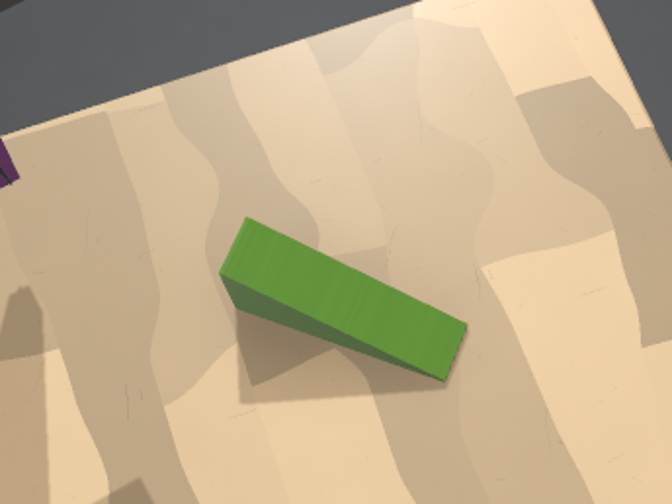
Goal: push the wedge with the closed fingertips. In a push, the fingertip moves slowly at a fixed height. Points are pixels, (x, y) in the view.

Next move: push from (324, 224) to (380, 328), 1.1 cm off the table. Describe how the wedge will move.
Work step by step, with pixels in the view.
In the view, it goes mostly down.
The center of mass is at (317, 295).
The push's line passes right of the center of mass.
Pushing down, right of the center of mass, turns it clockwise.
Answer: It slides, and turns clockwise by about 25° (seen from above).
